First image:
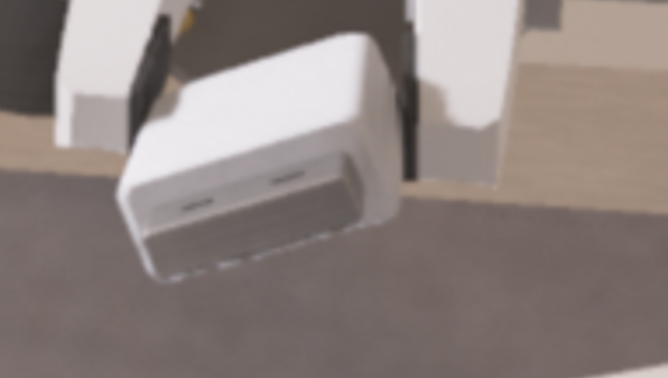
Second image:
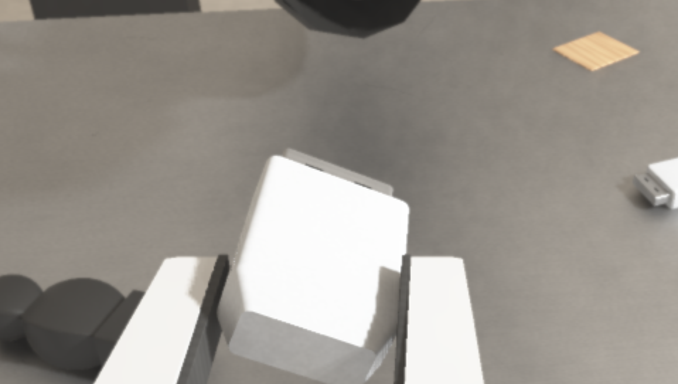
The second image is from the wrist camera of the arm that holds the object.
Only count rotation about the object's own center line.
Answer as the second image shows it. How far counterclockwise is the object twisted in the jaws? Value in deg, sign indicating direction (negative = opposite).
-23
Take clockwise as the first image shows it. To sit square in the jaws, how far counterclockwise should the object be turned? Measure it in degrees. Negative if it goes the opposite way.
-23
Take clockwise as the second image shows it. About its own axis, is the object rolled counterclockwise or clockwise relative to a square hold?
Clockwise
